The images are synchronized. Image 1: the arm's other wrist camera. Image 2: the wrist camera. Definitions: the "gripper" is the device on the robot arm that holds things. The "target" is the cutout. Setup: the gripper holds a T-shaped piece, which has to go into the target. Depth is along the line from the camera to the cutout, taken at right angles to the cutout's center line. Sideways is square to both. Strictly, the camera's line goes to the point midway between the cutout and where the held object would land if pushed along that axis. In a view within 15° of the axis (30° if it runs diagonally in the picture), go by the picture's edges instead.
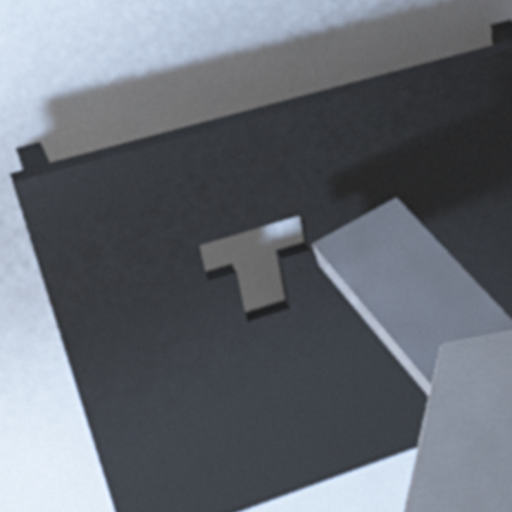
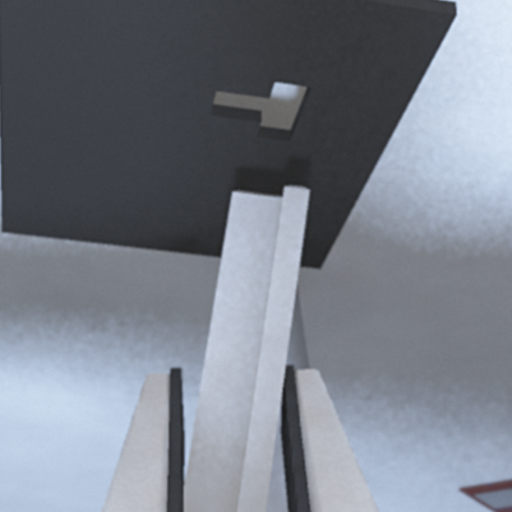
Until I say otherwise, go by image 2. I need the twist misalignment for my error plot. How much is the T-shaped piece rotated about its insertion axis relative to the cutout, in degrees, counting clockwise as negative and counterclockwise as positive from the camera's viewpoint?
10°
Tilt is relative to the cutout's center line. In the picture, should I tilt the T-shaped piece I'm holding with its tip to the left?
Yes
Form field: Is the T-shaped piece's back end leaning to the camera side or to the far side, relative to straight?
The back end leans 5° to the far side.
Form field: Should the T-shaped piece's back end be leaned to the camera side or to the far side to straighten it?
The back end should be leaned 5° to the camera side.
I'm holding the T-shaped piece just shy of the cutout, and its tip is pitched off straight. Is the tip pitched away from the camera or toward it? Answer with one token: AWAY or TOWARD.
TOWARD
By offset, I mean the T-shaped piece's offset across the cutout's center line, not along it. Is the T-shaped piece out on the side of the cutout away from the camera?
Yes
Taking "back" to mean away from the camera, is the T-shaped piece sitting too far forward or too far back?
too far back
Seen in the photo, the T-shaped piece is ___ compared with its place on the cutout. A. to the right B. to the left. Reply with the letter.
A
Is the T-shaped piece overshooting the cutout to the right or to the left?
right
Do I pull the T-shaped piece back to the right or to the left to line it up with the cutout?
left
